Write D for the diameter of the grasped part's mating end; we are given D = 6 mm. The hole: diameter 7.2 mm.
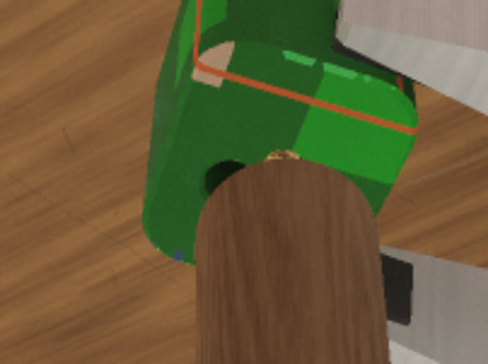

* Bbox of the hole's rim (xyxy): [203, 163, 257, 207]
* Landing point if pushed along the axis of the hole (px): (283, 127)
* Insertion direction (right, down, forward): [-0.01, -0.79, 0.61]
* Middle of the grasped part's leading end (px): (283, 171)
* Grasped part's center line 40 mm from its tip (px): (291, 341)
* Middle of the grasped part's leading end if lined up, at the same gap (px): (228, 229)
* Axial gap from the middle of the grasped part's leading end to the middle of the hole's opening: 8.8 mm
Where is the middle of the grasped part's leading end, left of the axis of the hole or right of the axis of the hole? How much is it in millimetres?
Right, 6.7 mm
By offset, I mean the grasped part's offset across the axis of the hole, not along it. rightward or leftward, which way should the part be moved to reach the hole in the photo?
leftward
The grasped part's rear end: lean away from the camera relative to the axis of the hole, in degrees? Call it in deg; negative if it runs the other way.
-14
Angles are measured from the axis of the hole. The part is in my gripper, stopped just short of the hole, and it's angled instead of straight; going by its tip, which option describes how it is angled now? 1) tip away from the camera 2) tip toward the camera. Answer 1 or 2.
1
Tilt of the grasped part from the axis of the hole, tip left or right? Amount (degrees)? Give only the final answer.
Left, 1°
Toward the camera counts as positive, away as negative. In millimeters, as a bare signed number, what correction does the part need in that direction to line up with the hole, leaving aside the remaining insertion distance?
-9.4
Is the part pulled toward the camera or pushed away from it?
pulled
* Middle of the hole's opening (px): (230, 185)
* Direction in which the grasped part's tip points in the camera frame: [-0.03, -0.62, 0.79]
